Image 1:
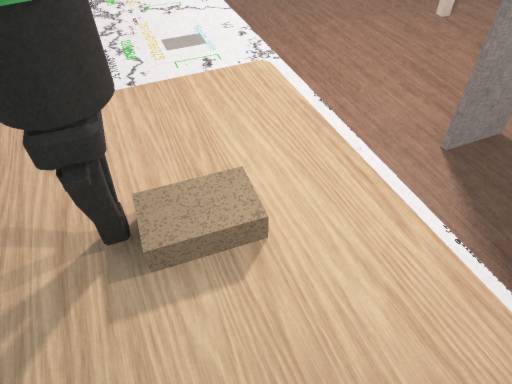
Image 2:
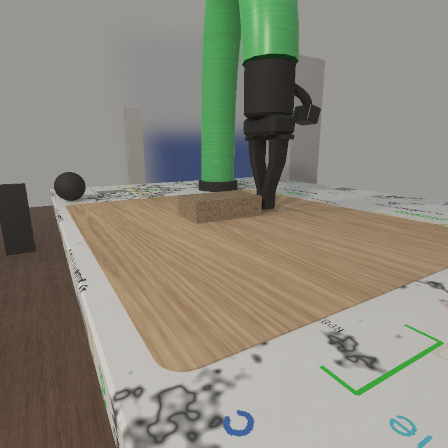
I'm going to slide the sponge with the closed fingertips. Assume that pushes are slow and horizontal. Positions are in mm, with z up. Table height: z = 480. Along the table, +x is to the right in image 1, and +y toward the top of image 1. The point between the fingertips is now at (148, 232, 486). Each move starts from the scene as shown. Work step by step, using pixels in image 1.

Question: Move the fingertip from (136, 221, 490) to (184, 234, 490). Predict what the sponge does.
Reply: Center of mass: (200, 215)
Path: (96, 241) to (158, 228)
The line of the push goes through the center of mass.
That leaves almost no lever to turn it.
Answer: It slides along with almost no turn.

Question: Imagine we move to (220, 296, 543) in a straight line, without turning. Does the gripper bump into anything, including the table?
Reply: Path of the gripper's tip: (116, 233) to (201, 130)
Height above the table: 6 mm to 63 mm
After 13 mm, a finger hits the sponge at (137, 211).
Answer: Yes
